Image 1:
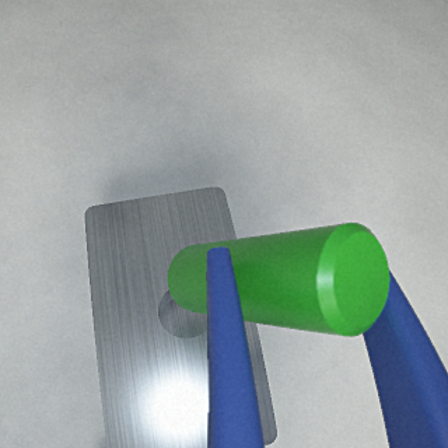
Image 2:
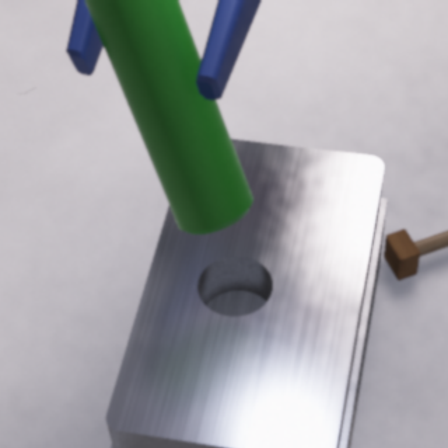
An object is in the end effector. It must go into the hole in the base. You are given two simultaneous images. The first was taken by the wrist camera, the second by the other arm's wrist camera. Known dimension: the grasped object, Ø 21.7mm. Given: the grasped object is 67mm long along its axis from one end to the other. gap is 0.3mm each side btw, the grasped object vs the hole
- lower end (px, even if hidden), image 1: x=195, y=278
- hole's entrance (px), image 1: x=186, y=310
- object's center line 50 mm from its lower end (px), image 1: x=303, y=279
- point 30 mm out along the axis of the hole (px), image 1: x=187, y=288
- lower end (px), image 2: x=218, y=218
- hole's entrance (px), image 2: x=235, y=285
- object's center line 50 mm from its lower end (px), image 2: x=148, y=41
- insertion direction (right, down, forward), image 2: [0.01, 0.54, 0.84]
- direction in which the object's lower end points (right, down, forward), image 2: [0.32, 0.82, 0.48]
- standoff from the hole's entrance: 32.3 mm
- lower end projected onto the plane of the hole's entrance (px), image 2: x=223, y=290
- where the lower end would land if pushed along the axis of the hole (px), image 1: x=192, y=303
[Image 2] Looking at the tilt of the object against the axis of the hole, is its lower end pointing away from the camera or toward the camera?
toward
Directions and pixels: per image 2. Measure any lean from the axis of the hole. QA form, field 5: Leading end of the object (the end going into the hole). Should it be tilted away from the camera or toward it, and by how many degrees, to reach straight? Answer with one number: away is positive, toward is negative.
28.3°
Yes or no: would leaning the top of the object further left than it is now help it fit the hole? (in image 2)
no
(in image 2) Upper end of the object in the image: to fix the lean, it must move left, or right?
right
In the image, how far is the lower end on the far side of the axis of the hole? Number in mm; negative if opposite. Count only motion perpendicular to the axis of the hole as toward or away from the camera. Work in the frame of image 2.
-1.5
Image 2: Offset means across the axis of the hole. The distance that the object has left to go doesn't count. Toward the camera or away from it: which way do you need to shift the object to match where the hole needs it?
Away
